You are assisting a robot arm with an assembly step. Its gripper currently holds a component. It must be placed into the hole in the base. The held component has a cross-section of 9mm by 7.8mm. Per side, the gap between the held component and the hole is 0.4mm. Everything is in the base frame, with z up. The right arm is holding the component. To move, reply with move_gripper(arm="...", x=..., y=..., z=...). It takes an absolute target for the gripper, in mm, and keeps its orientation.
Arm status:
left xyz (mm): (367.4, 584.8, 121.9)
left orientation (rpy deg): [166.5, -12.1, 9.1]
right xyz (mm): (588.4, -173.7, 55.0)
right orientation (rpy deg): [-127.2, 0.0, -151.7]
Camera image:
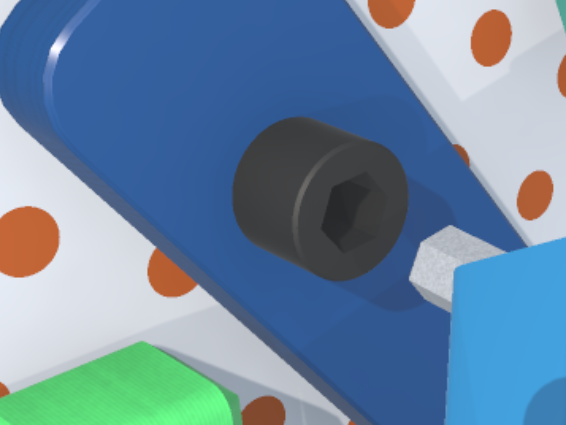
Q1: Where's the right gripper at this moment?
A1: (588.4, -173.7, 55.0)
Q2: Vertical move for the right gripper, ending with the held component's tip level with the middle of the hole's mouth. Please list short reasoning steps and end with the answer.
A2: Now at (588.4, -173.7, 55.0)
Move by (0.0, 0.0, -10.0)
x: 588.4 + 0.0 = 588.4
y: -173.7 + 0.0 = -173.7
z: 55.0 - 10.0 = 45.0
=> move_gripper(arm="right", x=588.4, y=-173.7, z=45.0)
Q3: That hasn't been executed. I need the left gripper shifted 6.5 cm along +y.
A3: move_gripper(arm="left", x=367.4, y=649.8, z=121.9)
